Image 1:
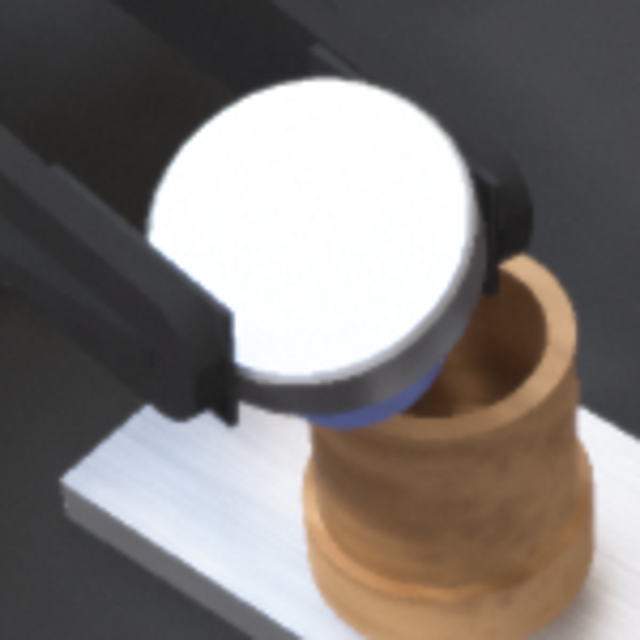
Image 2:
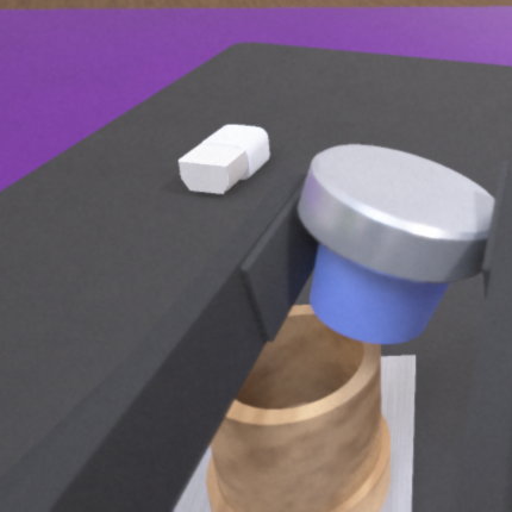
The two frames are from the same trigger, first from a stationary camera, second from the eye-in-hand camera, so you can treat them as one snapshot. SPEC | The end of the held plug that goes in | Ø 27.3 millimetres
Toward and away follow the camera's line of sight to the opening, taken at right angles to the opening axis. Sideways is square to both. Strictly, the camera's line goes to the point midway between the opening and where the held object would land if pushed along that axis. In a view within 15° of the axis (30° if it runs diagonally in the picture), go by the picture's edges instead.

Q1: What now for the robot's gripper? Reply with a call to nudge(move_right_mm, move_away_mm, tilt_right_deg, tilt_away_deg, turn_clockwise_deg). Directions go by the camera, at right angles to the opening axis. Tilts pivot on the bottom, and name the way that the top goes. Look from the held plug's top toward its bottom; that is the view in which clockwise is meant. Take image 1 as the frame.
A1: nudge(10.5, 11.0, 7, 17, 0)
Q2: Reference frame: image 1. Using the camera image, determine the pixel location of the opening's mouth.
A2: [437, 335]
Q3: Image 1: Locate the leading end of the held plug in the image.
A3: [351, 336]
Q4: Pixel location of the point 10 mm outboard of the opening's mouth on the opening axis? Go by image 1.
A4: [433, 278]
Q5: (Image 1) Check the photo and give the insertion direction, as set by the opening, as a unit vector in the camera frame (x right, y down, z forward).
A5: [0.06, 0.55, 0.83]
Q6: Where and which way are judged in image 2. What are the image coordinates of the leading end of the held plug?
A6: [370, 307]
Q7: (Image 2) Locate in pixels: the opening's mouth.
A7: [294, 357]
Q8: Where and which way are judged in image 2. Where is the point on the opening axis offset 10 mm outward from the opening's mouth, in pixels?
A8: [291, 319]
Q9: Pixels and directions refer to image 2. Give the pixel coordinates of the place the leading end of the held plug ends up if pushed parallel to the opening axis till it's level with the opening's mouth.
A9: [371, 353]
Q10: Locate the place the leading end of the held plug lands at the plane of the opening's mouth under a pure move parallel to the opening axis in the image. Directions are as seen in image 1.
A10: [357, 407]
